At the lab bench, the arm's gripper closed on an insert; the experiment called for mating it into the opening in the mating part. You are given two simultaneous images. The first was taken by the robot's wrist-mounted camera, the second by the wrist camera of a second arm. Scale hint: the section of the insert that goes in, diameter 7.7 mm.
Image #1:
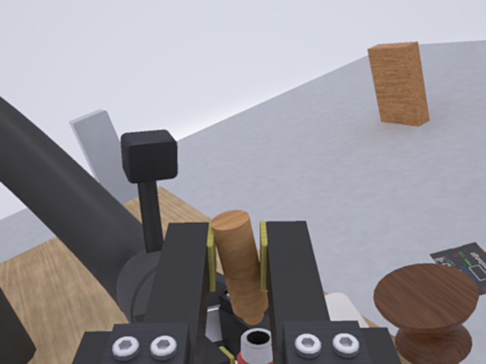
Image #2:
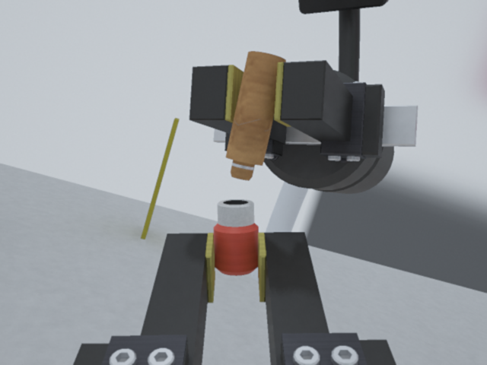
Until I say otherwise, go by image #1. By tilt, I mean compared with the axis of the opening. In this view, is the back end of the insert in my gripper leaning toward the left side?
Yes
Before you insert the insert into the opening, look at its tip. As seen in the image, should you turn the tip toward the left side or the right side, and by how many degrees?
The left side, 10 degrees
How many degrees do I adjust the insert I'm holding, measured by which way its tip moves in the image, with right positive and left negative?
-10°
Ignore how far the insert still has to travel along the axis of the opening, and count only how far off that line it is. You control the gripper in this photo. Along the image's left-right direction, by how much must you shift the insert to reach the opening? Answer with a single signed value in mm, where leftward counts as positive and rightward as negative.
-2 mm
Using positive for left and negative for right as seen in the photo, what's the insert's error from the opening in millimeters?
+2 mm
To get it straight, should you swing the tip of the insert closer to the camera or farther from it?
closer
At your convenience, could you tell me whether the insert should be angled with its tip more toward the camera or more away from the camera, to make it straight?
Toward
